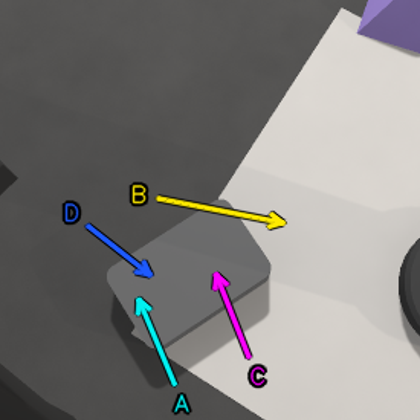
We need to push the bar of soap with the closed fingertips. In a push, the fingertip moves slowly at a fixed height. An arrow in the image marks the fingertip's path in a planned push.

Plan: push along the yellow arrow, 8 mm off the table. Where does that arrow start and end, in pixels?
From (158, 198) to (282, 222)

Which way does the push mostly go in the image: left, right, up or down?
right

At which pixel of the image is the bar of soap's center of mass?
(190, 274)

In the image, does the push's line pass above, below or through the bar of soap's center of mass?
Above it

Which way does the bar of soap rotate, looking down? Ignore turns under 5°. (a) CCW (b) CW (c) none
b
